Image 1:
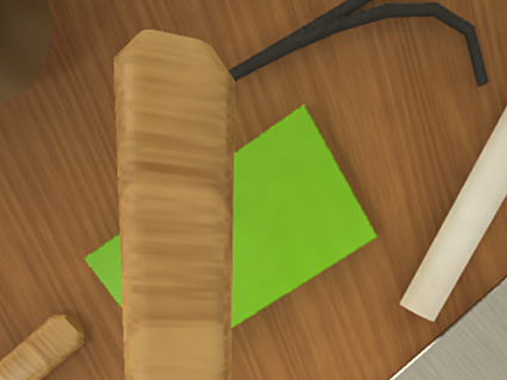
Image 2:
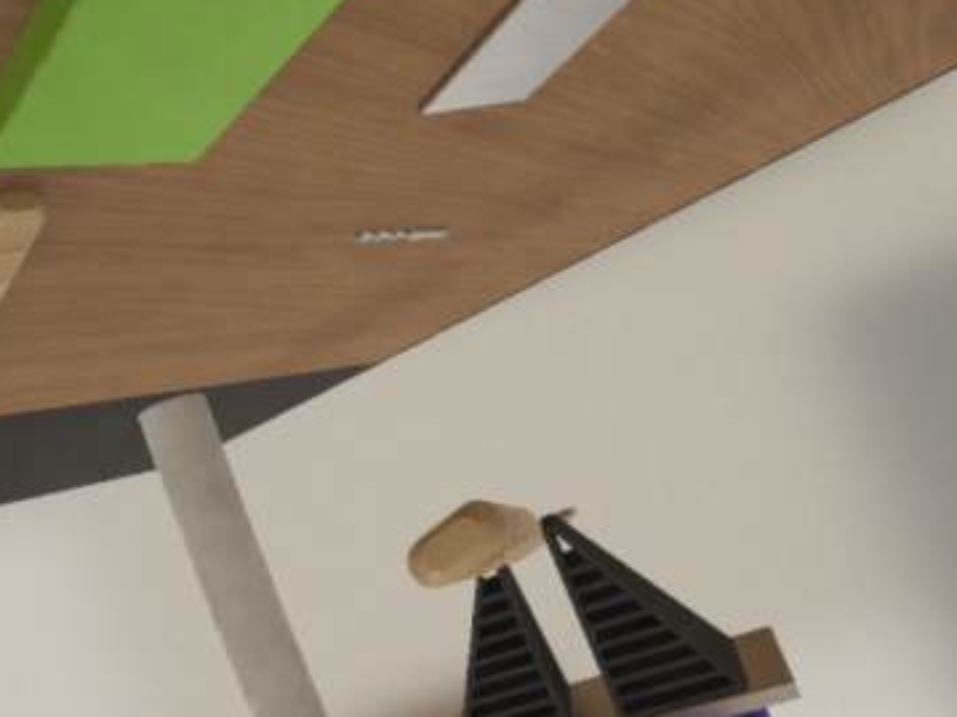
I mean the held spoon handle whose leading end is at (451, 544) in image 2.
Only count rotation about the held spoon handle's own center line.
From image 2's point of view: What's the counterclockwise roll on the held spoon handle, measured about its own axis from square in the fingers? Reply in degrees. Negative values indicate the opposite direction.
18
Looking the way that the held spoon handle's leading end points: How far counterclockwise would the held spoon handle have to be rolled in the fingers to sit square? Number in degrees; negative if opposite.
18
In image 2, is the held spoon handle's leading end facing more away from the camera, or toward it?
Toward
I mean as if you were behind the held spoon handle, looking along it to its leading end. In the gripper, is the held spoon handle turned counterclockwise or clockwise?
Clockwise
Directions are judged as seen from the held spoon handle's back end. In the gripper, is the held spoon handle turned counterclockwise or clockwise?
Clockwise
